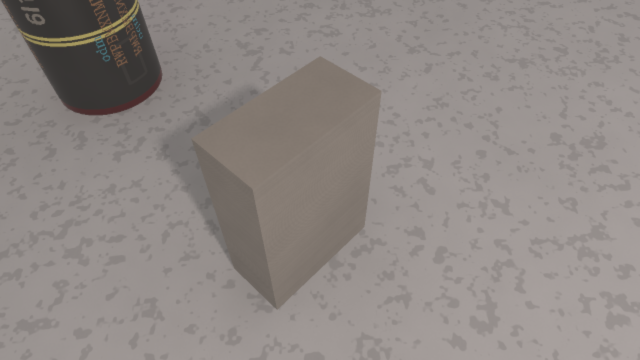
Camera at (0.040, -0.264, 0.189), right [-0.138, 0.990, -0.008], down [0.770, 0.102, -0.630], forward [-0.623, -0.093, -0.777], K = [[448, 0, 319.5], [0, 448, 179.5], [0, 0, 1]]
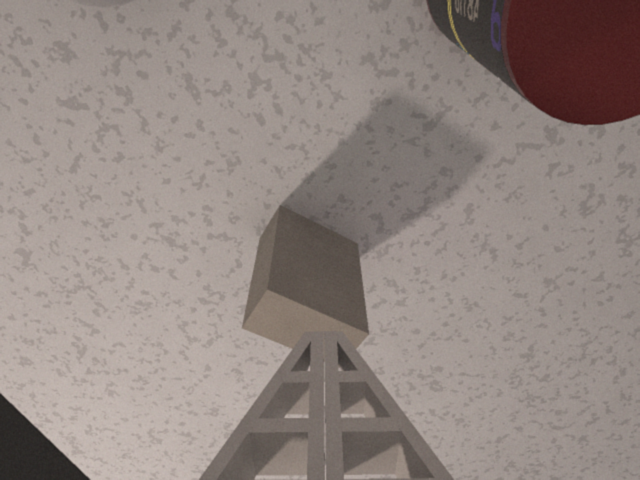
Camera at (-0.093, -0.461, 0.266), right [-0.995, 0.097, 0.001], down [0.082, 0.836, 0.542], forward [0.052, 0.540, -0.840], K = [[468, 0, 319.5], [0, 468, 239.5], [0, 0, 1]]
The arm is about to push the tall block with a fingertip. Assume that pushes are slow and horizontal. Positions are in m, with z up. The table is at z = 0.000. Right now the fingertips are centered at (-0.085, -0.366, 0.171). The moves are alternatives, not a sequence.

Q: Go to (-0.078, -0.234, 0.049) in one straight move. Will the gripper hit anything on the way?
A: Yes

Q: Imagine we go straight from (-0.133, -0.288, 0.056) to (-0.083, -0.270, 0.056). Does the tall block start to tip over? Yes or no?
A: No
